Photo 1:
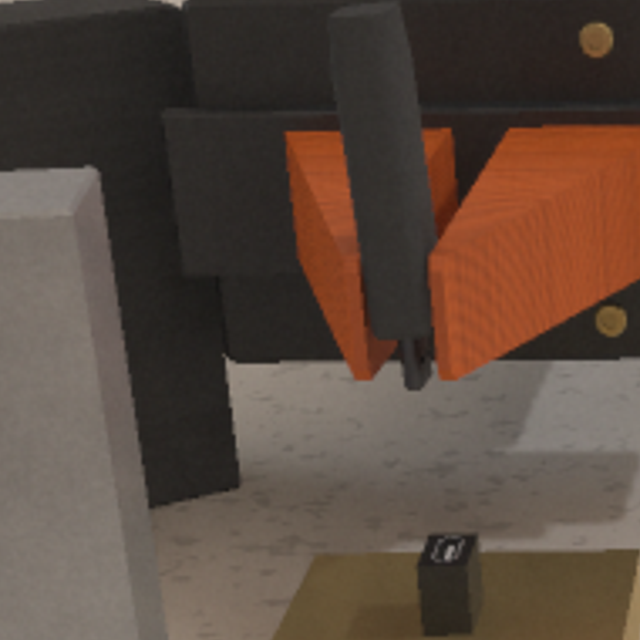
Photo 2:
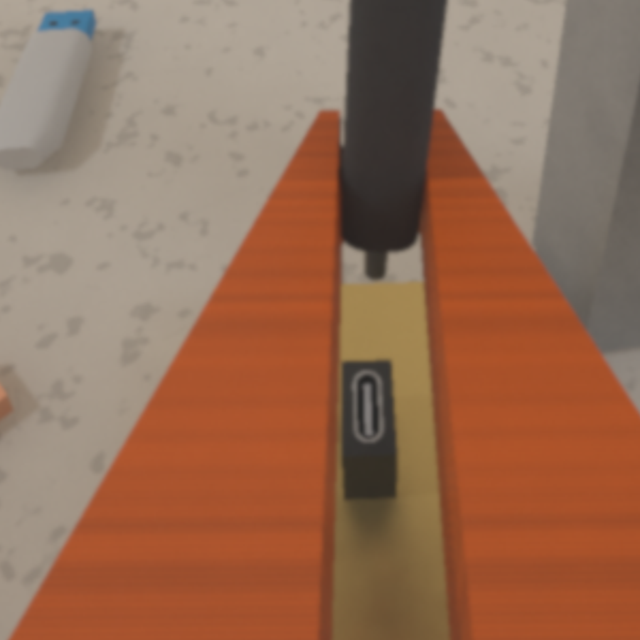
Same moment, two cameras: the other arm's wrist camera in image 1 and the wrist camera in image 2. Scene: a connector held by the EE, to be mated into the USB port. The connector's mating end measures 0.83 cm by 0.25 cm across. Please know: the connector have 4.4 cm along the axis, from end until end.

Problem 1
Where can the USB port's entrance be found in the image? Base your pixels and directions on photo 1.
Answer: [447, 549]
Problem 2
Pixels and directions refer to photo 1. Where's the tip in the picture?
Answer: [419, 382]
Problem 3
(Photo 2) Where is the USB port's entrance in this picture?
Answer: [367, 405]
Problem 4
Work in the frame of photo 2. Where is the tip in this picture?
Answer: [374, 251]
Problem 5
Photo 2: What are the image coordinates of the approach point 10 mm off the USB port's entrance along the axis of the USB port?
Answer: [366, 355]
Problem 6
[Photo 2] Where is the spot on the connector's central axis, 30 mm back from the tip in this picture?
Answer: [393, 31]
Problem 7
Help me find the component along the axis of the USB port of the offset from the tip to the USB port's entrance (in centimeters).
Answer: 2.33 cm
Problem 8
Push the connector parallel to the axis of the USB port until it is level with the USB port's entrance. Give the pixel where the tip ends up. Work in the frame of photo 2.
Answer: [375, 377]
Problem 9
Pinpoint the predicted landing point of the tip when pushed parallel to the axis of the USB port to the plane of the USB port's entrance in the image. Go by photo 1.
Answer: [435, 559]
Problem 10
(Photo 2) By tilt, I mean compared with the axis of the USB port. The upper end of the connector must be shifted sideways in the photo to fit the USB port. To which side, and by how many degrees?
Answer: Left, 4°
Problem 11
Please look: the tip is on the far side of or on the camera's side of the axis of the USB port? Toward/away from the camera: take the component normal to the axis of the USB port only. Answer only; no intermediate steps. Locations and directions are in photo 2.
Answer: far side
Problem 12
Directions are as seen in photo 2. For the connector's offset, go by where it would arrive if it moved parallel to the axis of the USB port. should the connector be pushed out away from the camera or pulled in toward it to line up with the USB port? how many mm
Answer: pulled in toward the camera, 3.8 mm
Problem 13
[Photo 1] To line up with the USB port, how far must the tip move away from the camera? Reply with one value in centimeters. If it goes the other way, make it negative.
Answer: 0.35
